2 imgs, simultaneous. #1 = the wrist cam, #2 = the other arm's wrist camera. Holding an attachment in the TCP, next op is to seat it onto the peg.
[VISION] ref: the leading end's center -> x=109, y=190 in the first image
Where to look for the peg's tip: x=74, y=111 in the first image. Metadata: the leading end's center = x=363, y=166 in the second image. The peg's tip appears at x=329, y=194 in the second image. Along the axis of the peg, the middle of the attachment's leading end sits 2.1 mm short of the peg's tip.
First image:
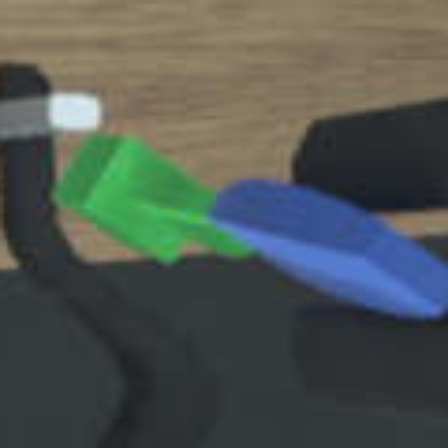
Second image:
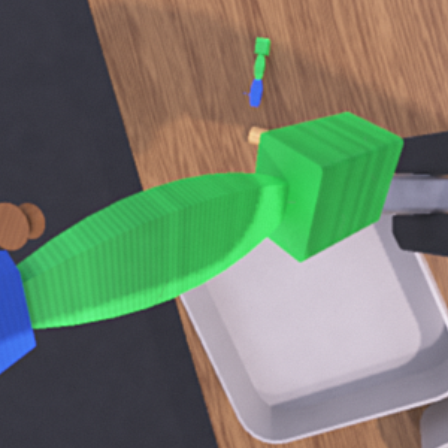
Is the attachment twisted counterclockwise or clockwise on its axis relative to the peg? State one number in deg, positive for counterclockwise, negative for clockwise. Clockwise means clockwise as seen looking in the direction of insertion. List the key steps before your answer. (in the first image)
Across its leading end, its midline runs from x=89, y=223 to x=129, y=158
Matched to the peg, that would run from x=107, y=228 to x=112, y=152
So it's rolled about 30° clockwise
Answer: -30
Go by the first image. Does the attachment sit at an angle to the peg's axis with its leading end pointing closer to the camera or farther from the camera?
Farther
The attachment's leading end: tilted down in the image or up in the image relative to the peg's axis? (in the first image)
Up
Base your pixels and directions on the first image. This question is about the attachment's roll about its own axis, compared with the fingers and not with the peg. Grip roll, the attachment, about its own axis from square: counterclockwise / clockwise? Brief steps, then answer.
Across its leading end, its midline runs from x=89, y=223 to x=129, y=158
Square in the fingers, that would run from x=108, y=228 to x=111, y=152
So it's rolled about 31° clockwise
Answer: Clockwise
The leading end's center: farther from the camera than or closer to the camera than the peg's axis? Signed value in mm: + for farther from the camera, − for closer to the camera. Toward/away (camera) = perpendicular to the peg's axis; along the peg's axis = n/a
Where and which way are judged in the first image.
+2.1
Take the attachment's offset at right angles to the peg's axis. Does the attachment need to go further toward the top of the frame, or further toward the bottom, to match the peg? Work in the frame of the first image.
Further toward the top
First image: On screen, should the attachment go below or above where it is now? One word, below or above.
above
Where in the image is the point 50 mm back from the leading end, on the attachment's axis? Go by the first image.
x=393, y=263
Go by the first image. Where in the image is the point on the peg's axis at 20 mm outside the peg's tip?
x=206, y=95
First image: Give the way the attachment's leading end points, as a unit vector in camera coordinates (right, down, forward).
[-0.23, -0.17, 0.96]
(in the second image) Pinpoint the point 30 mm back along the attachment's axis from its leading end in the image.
x=46, y=290
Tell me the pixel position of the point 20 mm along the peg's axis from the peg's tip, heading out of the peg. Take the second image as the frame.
x=164, y=194
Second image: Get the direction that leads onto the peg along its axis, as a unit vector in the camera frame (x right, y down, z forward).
[0.78, 0.00, 0.62]
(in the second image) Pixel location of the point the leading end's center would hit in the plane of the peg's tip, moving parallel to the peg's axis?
x=377, y=167
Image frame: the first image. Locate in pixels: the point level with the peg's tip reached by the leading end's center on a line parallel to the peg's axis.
x=97, y=190
